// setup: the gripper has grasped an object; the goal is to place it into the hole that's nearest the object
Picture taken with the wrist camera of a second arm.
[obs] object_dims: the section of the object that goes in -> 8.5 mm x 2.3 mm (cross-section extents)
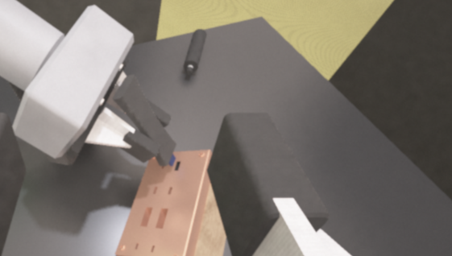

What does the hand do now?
Swing the object's rear end 2° toward the viewer, pivoting on its tip. Turn it 4° anticlockwise, as seen from its rear end. Shift the object 1.4 mm to the right and 1.1 mm toward the viewer. Then guide it straight in.
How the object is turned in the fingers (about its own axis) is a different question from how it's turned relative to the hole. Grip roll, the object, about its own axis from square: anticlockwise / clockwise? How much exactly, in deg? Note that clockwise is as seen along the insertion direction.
Unclear from this view: probably between 23° clockwise and 9° anticlockwise. I'd look again from closer, or from another side.
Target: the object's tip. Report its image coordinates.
(173, 162)
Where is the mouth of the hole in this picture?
(177, 166)
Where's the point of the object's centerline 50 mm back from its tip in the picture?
(145, 119)
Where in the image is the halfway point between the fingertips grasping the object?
(157, 139)
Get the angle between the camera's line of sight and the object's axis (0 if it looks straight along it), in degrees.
47°
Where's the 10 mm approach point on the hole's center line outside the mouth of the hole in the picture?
(172, 158)
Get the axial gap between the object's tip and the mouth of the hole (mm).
5.3 mm
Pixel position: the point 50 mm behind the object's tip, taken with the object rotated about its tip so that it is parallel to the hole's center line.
(146, 120)
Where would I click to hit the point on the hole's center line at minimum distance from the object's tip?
(175, 162)
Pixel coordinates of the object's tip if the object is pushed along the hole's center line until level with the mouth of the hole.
(175, 166)
